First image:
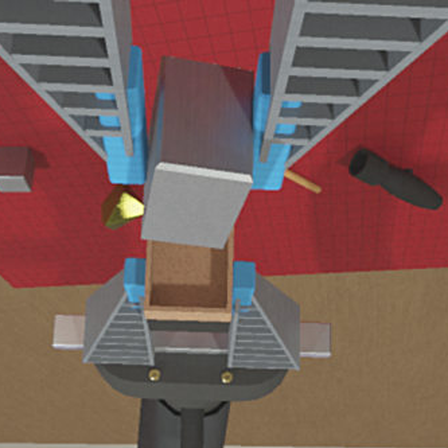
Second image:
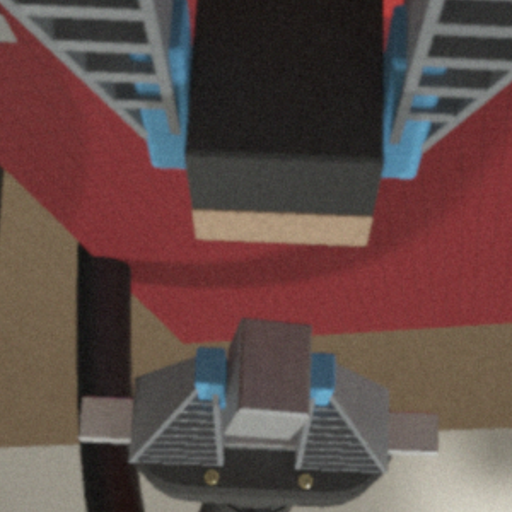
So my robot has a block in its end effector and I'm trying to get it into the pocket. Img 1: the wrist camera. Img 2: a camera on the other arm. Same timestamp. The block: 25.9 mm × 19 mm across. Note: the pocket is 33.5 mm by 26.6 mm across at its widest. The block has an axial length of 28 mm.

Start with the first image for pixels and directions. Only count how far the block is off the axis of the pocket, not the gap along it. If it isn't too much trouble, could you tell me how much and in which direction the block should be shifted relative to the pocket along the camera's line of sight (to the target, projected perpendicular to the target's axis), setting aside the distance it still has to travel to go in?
13.4 mm away from the camera

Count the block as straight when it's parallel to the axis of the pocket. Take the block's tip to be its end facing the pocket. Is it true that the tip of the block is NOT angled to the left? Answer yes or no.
no

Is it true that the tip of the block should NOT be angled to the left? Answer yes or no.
yes

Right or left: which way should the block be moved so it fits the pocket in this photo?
right

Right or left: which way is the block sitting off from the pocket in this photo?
left

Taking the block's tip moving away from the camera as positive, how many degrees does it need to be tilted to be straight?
3.7°
